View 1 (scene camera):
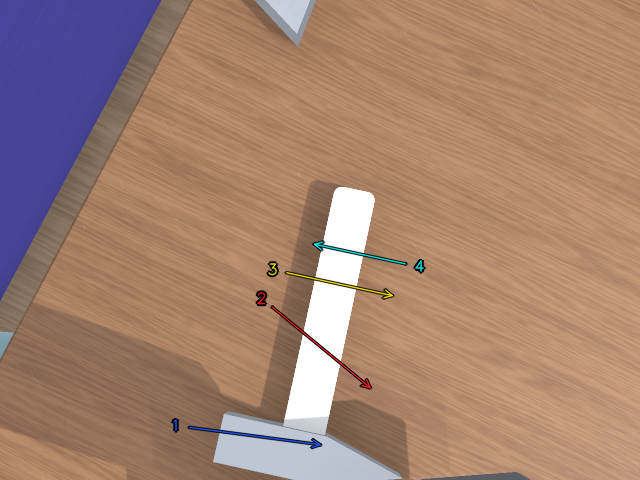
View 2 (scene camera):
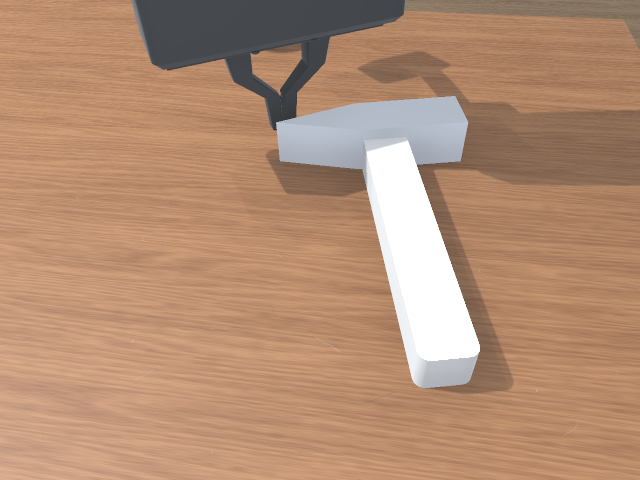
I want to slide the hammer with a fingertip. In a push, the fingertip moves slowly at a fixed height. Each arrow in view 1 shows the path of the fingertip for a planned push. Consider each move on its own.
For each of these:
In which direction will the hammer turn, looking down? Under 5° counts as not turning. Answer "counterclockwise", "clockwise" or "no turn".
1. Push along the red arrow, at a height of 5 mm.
clockwise
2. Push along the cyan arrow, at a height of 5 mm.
counterclockwise
